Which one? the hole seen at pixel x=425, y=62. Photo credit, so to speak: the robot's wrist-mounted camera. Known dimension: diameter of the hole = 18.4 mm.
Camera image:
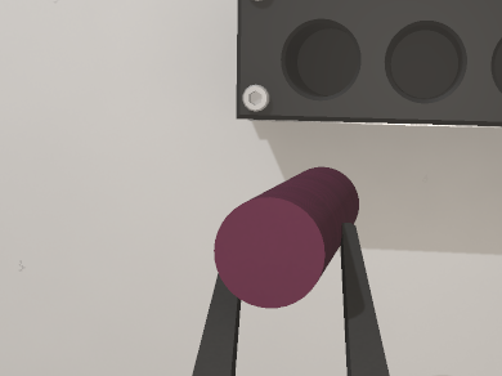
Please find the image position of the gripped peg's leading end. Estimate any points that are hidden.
[321, 204]

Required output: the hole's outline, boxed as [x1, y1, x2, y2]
[388, 24, 463, 99]

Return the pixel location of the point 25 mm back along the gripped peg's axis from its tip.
[308, 216]

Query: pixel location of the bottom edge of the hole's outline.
[424, 99]

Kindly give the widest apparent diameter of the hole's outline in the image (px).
76

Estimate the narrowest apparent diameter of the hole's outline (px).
74

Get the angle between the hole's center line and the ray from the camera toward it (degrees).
1

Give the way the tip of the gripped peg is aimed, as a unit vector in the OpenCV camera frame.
[0.14, -0.14, 0.98]

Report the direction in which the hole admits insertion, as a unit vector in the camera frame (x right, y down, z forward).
[0.13, -0.16, 0.98]

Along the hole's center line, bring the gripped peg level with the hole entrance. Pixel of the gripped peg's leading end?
[328, 195]

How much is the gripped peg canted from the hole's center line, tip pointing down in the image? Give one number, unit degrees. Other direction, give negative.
1

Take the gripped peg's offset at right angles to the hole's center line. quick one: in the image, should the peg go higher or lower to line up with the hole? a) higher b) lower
a

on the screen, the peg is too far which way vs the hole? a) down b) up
a

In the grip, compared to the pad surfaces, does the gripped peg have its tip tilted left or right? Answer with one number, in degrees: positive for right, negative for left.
8

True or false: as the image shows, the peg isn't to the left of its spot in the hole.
False

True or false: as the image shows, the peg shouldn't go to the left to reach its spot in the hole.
True

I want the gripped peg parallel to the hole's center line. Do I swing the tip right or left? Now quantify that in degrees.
1° left

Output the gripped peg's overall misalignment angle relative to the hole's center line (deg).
2

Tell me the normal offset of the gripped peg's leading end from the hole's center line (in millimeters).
41.3
